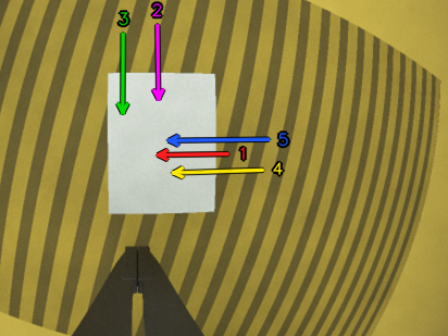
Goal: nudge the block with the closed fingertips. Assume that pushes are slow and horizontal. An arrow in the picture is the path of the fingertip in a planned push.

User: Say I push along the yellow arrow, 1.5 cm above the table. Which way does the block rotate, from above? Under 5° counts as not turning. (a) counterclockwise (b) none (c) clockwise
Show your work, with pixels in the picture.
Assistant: The push goes from (262, 170) to (173, 172).
In the picture, it goes mostly left.
The center of mass is at (157, 141).
The push's line passes below the center of mass.
Pushing left, below the center of mass, turns it clockwise.
Answer: c
